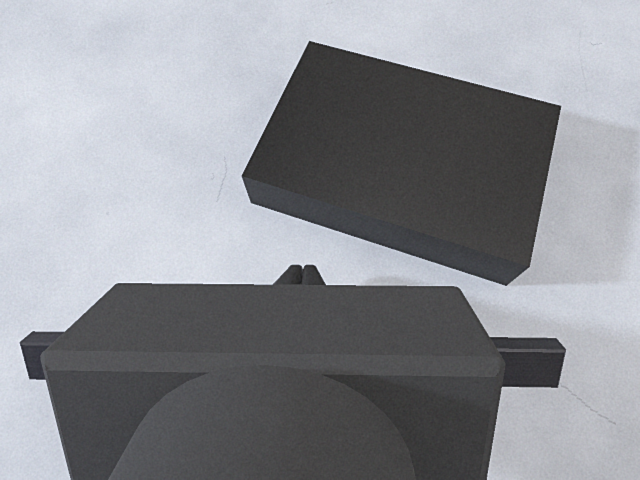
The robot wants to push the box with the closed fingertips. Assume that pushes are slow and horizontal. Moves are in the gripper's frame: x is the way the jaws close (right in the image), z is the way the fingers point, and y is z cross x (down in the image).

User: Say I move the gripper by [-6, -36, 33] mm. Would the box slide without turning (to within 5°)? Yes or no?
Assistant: No

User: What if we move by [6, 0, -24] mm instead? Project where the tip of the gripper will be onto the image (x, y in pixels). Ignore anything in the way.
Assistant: [317, 304]

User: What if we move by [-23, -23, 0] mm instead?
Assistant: [233, 209]

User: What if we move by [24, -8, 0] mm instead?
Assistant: [371, 252]
